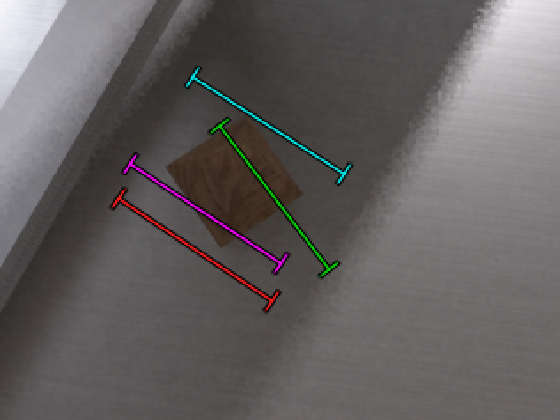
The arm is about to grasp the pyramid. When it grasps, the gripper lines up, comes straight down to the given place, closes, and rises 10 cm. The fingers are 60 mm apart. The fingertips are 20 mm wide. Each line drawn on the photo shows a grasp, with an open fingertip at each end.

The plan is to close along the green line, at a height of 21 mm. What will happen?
It's held firmly, and lifts cleanly.
